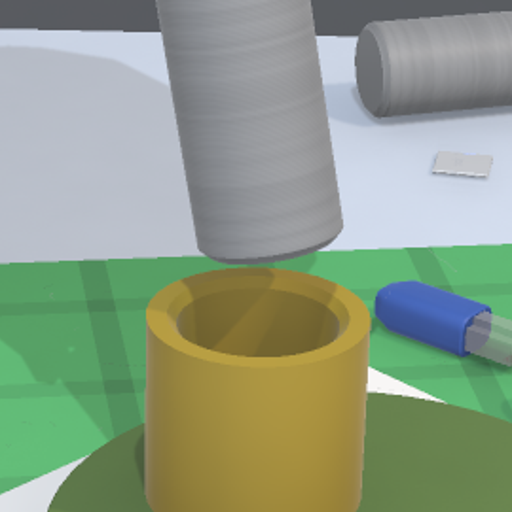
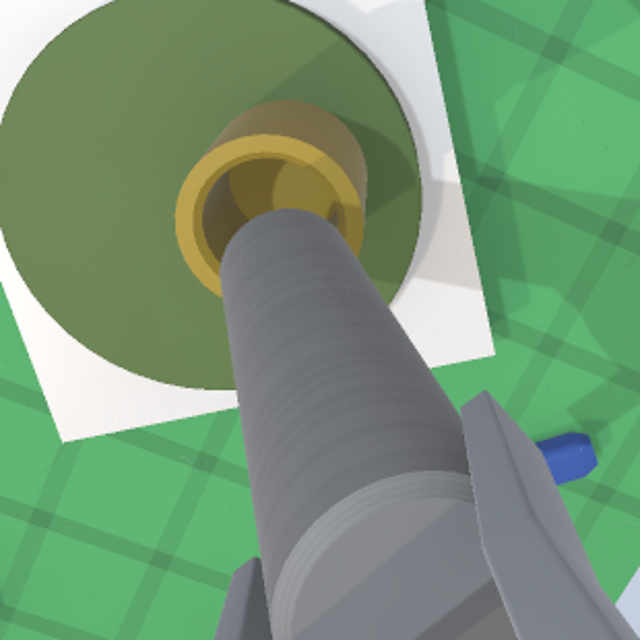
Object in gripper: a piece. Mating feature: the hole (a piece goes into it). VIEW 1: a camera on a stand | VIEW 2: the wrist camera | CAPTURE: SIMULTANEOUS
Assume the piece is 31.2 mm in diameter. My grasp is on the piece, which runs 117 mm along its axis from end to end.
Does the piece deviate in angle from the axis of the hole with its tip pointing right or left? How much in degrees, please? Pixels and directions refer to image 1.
right, 10°
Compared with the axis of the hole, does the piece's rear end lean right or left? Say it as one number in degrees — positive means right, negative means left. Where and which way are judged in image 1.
-10
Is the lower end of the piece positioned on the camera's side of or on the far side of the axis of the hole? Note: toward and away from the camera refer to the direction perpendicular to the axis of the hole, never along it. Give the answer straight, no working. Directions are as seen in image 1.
far side
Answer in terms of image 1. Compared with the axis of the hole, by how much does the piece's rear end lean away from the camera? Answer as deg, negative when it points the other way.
9
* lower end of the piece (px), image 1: (272, 244)
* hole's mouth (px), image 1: (258, 315)
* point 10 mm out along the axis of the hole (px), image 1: (259, 272)
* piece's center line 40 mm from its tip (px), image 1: (242, 59)
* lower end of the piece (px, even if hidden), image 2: (286, 269)
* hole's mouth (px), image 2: (269, 225)
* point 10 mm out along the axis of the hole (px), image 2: (264, 239)
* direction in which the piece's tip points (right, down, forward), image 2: [-0.26, -0.22, 0.94]
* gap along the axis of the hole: 13 mm
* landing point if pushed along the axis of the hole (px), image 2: (291, 249)
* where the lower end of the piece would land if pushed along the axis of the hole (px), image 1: (270, 299)
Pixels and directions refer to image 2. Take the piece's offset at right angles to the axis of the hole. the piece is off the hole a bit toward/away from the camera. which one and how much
away, 4 mm
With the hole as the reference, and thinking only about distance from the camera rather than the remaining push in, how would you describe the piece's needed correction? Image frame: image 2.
Closer to the camera
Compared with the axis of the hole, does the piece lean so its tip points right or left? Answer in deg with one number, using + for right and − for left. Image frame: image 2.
-11
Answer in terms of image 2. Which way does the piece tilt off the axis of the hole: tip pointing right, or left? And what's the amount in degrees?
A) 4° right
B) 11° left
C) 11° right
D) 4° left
B
